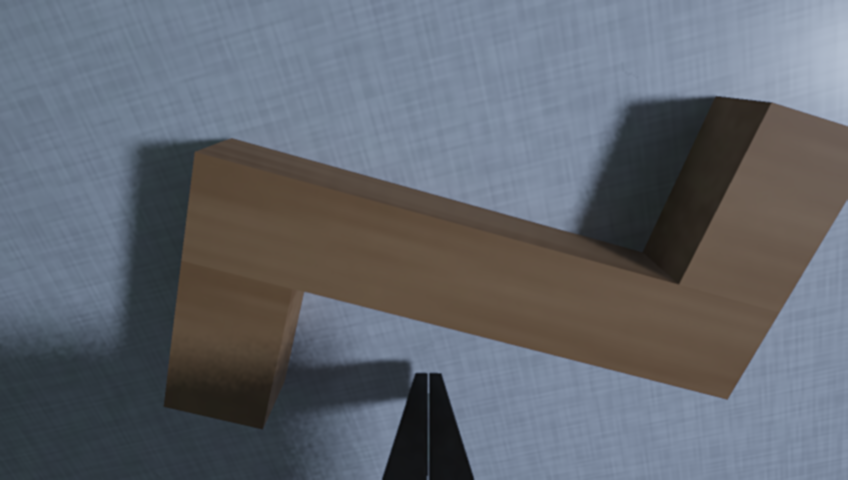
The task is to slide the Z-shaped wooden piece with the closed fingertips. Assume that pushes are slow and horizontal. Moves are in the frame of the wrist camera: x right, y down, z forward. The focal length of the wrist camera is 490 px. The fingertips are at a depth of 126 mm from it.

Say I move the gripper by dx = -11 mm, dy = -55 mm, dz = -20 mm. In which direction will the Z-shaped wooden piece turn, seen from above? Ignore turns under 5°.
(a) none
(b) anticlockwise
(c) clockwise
c
